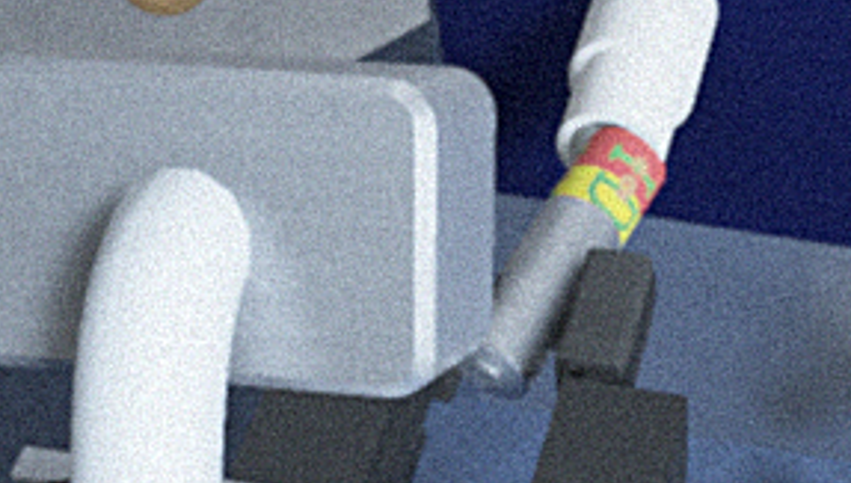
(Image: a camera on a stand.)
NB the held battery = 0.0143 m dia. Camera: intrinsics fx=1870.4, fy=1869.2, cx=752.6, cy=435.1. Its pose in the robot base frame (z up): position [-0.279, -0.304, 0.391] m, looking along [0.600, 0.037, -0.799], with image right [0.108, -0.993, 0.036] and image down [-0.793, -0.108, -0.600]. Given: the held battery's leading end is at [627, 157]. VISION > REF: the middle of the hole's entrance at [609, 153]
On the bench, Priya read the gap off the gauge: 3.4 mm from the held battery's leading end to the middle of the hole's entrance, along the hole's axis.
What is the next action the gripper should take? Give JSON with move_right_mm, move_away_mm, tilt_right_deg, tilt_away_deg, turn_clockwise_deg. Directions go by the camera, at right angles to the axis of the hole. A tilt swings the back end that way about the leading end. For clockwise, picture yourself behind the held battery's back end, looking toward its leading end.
{"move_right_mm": -3.2, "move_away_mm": 4.0, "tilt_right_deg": 13, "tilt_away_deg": -6, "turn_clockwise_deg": 0}

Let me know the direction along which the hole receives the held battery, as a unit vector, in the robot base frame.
[1.00, -0.07, 0.00]

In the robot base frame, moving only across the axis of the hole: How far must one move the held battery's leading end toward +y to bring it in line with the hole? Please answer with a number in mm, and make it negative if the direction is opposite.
4.0

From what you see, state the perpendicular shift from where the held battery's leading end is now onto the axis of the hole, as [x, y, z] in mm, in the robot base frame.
[0.3, 4.0, -3.1]

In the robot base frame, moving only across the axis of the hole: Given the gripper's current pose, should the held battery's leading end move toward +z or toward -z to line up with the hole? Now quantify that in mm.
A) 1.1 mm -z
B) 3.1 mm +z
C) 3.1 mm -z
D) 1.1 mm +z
C

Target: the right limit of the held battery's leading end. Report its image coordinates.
[664, 176]

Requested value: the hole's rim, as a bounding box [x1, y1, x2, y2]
[568, 121, 650, 183]

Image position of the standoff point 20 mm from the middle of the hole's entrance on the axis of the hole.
[583, 235]

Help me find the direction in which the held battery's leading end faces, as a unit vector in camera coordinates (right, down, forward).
[0.40, -0.75, 0.52]

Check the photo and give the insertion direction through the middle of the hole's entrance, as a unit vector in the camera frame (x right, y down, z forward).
[0.17, -0.78, 0.60]

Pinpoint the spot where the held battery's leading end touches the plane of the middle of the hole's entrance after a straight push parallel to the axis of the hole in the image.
[632, 143]

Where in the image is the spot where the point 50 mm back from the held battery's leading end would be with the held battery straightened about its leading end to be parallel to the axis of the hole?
[558, 380]
